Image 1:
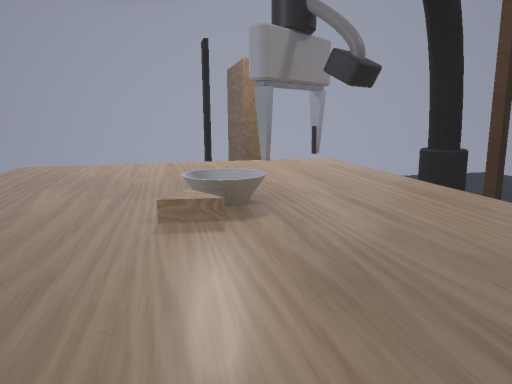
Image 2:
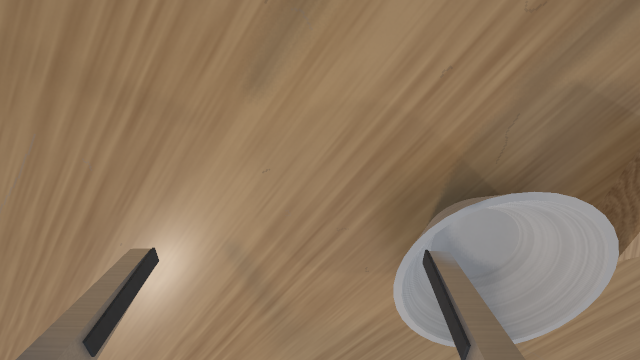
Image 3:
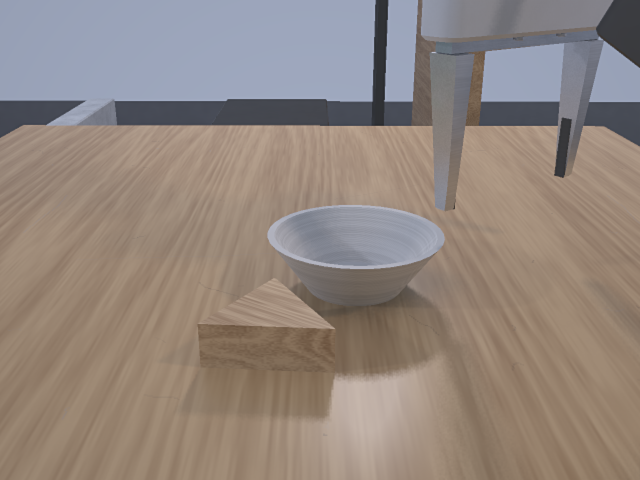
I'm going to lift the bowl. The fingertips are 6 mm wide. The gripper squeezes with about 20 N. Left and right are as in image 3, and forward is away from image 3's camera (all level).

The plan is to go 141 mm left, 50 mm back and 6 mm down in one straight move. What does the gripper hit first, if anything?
Nothing
